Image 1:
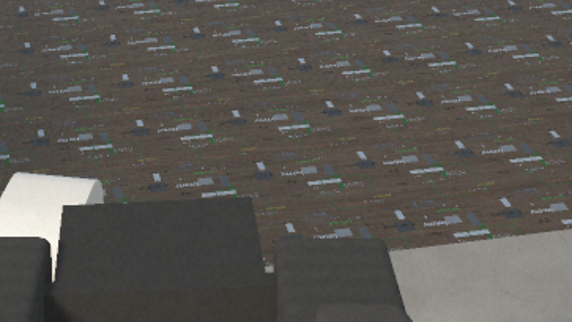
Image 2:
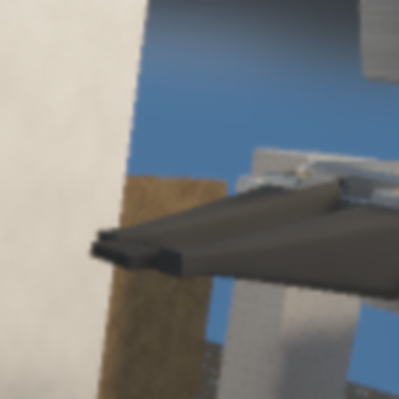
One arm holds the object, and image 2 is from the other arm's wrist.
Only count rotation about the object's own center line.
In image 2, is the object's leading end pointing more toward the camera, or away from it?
toward
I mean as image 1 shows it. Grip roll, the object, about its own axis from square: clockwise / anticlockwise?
anticlockwise
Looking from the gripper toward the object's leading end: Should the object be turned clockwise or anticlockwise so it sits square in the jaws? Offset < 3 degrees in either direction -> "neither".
neither
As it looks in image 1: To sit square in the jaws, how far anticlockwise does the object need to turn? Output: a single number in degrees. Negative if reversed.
-2
